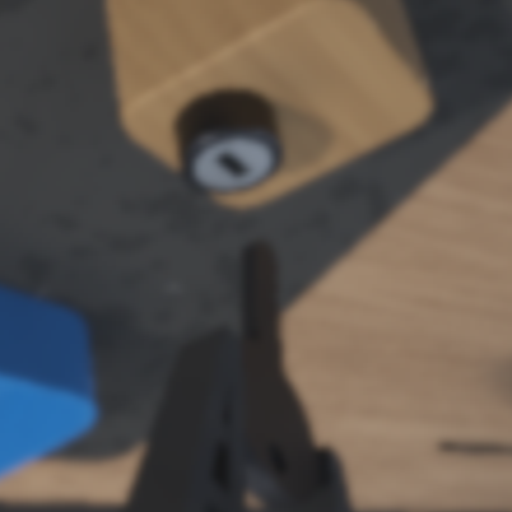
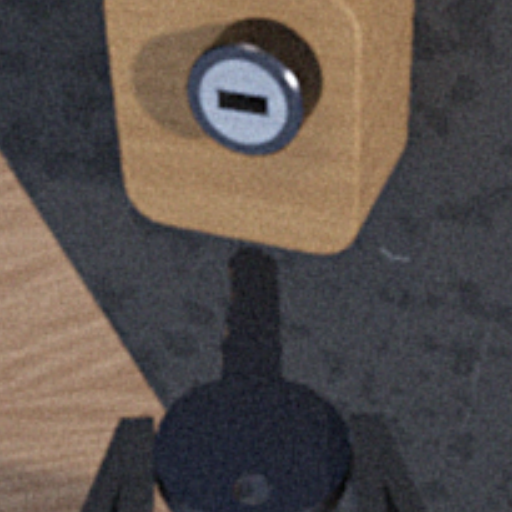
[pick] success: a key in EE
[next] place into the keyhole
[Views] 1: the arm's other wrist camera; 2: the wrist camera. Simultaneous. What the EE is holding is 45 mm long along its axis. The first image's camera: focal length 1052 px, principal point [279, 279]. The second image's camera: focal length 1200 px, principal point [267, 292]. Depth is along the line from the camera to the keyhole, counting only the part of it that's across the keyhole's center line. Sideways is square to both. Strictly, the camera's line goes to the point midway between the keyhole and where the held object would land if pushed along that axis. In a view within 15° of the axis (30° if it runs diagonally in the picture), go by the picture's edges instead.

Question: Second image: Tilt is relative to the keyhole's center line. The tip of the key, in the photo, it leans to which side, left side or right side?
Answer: left

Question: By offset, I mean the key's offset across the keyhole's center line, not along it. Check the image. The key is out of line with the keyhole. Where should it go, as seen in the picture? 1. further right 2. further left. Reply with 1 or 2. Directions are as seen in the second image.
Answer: 2

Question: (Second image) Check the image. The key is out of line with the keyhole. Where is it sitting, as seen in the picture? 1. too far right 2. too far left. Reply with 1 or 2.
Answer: 1

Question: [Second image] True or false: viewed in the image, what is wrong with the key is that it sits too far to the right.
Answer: True
